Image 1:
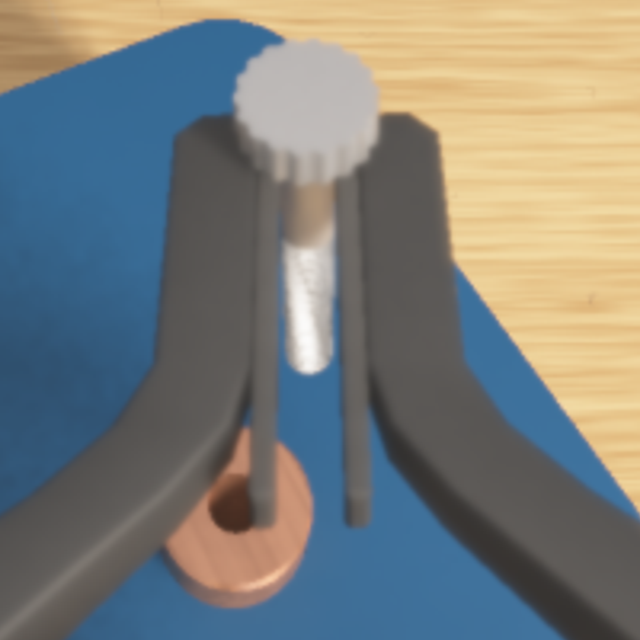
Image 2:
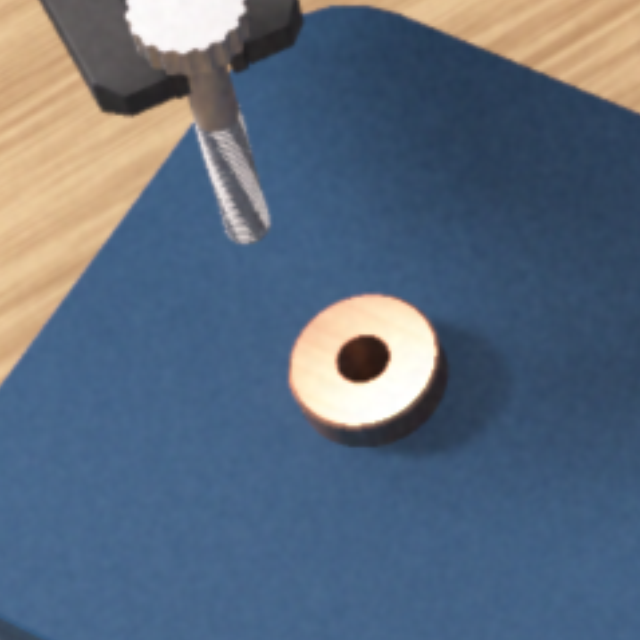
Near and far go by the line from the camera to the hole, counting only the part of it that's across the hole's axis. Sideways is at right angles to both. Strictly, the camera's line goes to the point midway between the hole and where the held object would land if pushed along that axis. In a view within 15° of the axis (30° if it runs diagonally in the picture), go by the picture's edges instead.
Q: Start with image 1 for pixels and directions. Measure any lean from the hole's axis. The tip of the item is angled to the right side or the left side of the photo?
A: It is angled to the right side.
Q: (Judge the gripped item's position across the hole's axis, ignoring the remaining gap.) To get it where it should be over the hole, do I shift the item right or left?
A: left
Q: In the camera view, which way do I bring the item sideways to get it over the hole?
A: To the left
